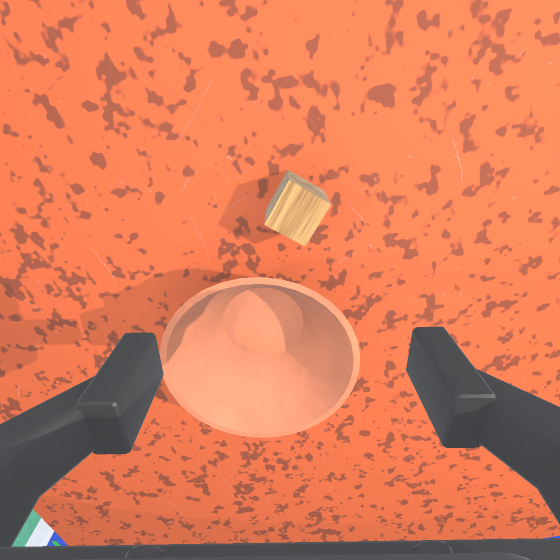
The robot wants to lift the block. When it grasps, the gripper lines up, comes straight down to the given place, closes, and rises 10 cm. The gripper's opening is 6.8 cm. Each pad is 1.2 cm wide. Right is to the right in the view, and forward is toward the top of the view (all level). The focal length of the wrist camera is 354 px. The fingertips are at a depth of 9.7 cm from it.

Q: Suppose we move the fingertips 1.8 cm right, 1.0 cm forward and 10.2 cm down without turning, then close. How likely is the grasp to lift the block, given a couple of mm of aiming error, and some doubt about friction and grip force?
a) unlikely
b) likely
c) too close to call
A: b
